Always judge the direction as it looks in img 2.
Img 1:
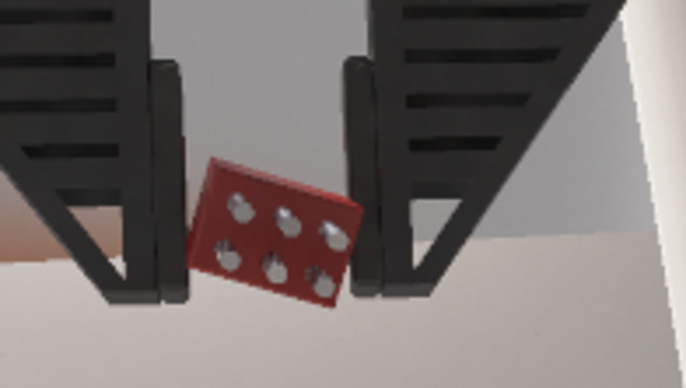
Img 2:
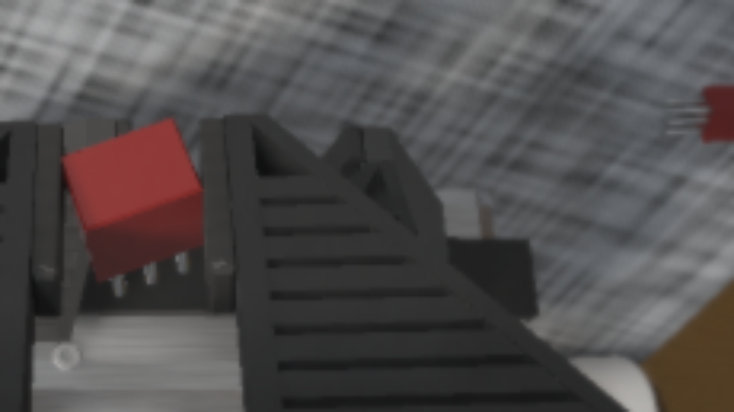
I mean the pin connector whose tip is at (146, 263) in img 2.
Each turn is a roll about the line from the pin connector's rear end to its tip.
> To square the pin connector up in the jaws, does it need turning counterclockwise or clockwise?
Clockwise
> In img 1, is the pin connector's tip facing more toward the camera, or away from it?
Toward
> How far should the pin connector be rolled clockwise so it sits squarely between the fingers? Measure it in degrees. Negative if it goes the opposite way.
+18
